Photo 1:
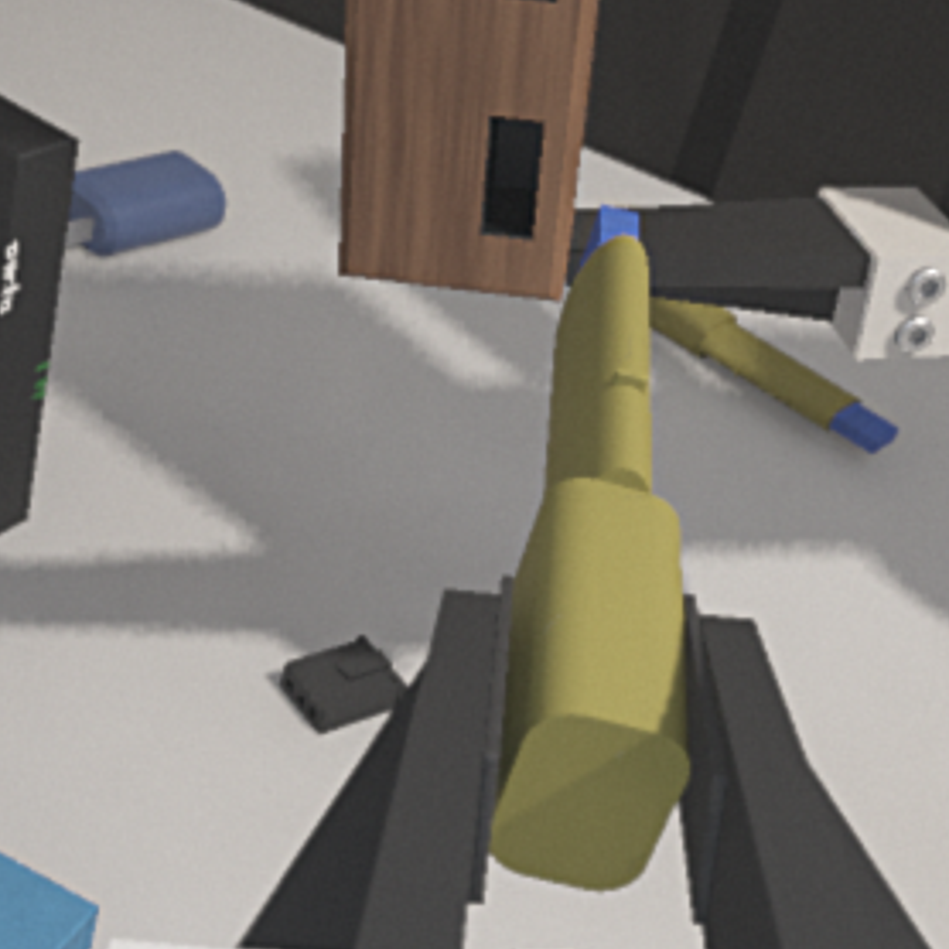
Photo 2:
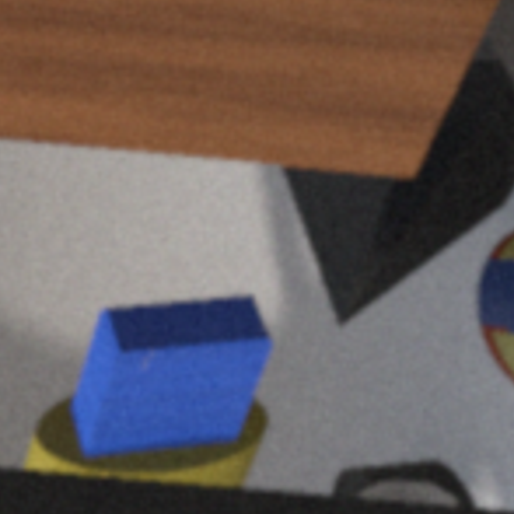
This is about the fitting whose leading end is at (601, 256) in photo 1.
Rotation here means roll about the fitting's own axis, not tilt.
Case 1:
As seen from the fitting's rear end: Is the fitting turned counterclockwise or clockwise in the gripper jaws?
clockwise
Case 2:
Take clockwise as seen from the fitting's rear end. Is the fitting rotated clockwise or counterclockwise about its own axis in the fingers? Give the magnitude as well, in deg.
clockwise, 11°
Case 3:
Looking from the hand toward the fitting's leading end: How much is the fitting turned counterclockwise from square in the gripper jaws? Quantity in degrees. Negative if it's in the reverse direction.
-11
